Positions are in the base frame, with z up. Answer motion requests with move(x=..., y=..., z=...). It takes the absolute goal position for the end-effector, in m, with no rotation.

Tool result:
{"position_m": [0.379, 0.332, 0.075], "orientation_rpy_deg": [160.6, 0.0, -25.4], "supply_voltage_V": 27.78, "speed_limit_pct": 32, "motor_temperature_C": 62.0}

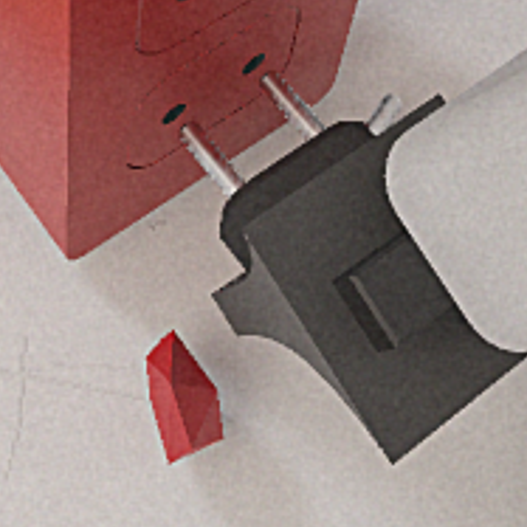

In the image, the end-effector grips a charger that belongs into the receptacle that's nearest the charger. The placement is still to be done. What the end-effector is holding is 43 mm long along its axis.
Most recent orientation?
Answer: [160.6, 0.0, -25.4]
